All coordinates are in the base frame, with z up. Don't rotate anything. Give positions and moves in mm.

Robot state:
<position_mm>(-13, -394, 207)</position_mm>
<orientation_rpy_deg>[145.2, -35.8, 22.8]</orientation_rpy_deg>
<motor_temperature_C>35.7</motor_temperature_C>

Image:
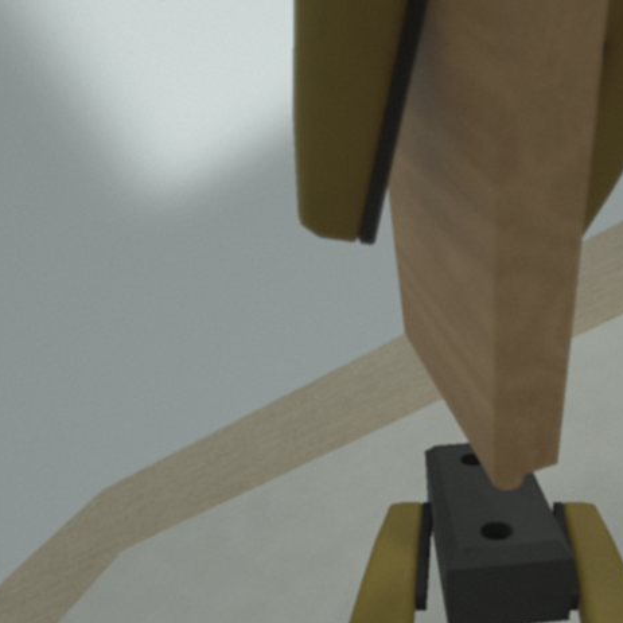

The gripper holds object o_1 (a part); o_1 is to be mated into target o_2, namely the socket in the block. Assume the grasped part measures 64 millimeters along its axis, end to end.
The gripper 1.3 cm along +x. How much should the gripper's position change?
(13, 0, 0)
